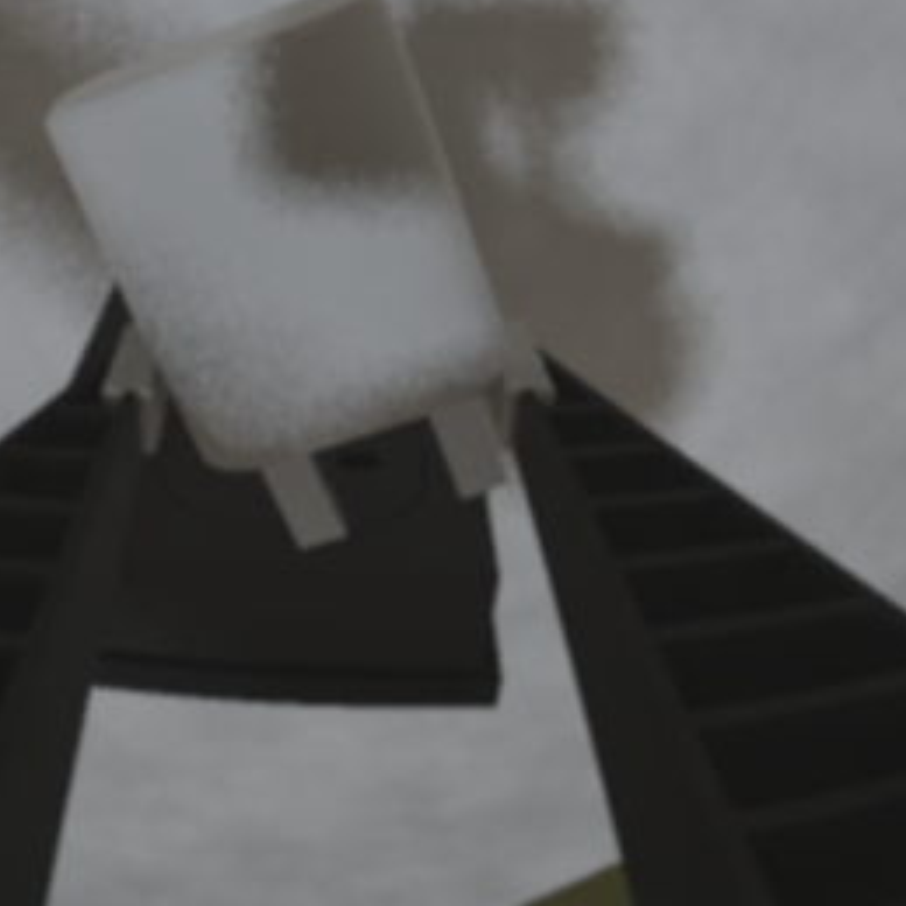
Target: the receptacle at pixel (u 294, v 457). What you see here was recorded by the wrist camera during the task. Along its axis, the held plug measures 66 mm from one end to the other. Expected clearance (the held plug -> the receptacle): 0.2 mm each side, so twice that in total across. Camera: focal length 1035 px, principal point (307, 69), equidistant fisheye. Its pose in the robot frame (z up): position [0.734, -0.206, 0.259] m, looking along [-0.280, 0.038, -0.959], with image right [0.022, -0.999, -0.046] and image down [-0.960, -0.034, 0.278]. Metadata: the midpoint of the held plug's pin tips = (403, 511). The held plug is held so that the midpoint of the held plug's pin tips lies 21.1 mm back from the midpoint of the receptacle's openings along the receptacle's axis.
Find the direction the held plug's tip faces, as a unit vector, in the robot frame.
[-0.93, -0.37, 0.04]
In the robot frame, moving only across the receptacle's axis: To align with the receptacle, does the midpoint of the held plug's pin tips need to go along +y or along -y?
+y
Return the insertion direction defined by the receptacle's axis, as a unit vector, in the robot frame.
[-1.00, 0.00, 0.00]
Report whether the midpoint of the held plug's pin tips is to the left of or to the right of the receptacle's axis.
Right
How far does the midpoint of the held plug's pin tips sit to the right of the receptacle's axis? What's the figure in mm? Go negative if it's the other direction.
16.6
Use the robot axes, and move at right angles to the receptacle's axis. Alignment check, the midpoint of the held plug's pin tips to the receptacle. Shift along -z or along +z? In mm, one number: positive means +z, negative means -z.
-38.2
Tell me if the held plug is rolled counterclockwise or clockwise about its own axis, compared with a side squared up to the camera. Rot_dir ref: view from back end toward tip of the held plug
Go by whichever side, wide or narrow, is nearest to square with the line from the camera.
Clockwise
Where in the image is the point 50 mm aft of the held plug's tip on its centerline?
(261, 174)
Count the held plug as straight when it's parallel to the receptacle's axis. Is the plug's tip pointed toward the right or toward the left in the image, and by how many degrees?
Toward the right, 22°
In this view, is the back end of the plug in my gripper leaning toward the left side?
Yes
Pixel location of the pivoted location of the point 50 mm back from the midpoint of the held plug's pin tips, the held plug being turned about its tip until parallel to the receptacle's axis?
(432, 155)
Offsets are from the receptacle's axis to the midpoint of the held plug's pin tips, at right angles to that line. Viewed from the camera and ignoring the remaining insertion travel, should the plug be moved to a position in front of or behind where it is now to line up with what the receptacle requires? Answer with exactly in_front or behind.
behind
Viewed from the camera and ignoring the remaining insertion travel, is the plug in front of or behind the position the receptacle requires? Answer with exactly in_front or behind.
in_front
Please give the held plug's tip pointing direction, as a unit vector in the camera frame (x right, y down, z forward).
[0.35, 0.91, 0.21]
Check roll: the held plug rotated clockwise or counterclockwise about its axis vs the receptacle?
Counterclockwise
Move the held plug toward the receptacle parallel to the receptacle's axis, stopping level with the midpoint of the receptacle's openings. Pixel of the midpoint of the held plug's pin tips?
(392, 620)
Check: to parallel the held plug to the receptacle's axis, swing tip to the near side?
No
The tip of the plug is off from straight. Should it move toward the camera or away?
away
